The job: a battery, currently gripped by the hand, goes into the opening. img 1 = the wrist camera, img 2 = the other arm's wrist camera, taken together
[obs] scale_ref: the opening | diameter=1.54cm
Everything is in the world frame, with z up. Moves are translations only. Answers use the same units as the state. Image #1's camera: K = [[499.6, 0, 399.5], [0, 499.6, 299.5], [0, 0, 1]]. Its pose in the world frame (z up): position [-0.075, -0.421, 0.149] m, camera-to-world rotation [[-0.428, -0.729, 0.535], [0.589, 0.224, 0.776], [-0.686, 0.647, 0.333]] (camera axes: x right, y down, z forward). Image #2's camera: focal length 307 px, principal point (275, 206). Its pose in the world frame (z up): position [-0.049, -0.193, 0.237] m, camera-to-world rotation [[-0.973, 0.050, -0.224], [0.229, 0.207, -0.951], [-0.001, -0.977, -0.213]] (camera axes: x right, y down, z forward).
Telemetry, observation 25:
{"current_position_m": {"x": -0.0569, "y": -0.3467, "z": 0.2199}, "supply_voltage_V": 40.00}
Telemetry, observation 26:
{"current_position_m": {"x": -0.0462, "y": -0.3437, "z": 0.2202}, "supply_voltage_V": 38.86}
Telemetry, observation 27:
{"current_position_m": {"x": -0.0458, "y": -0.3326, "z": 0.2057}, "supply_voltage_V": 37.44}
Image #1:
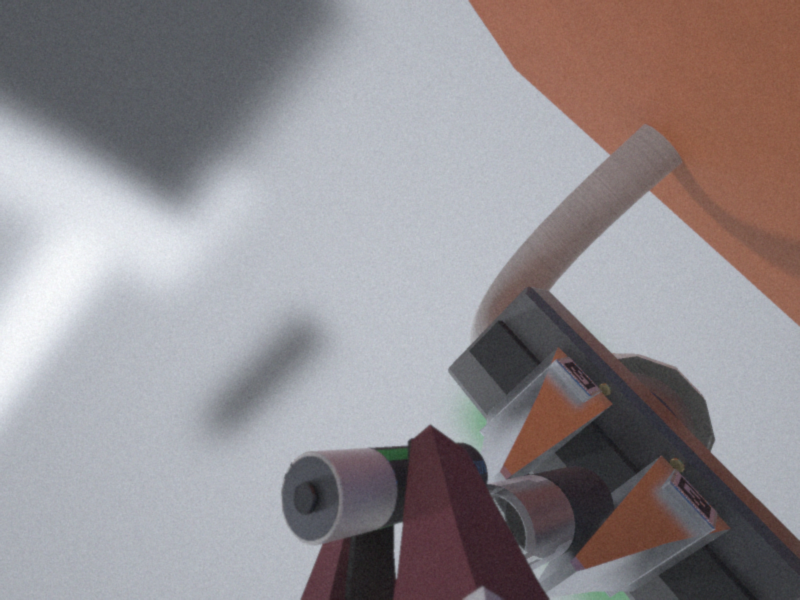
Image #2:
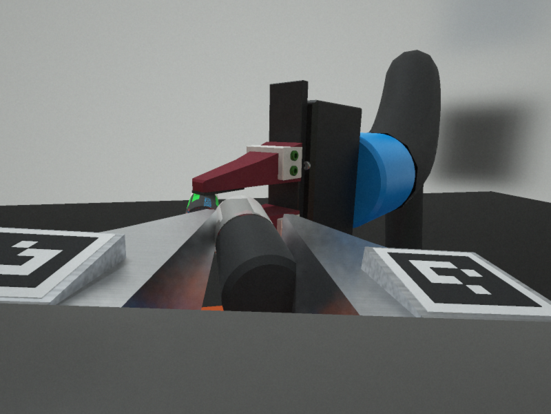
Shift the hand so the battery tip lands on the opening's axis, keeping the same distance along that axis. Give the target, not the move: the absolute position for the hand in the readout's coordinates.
{"x": -0.0600, "y": -0.3325, "z": 0.2066}
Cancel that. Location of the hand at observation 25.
{"x": -0.0569, "y": -0.3467, "z": 0.2199}
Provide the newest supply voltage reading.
37.44 V
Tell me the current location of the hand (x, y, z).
{"x": -0.0458, "y": -0.3326, "z": 0.2057}
